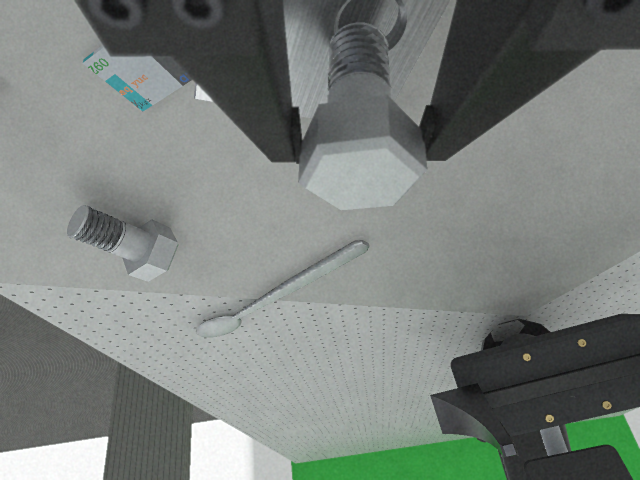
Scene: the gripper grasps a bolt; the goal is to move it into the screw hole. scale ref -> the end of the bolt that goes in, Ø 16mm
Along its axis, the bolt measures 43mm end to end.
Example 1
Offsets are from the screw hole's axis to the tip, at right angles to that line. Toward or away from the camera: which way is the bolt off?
Away from the camera
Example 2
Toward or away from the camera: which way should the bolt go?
Toward the camera
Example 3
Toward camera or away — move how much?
2 mm toward the camera.
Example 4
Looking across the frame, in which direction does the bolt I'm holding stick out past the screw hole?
To the left.
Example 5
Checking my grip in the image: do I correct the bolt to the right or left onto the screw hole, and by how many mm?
Right, 5 mm
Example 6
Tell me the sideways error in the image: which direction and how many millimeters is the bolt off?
Left, 5 mm
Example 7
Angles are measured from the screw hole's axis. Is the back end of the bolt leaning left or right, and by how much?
Left, 10°
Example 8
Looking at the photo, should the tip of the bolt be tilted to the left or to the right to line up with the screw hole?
To the left.
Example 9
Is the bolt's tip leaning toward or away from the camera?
It's leaning toward the camera.
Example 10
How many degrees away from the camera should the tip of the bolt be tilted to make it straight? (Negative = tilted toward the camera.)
3°
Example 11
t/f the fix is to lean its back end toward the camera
true
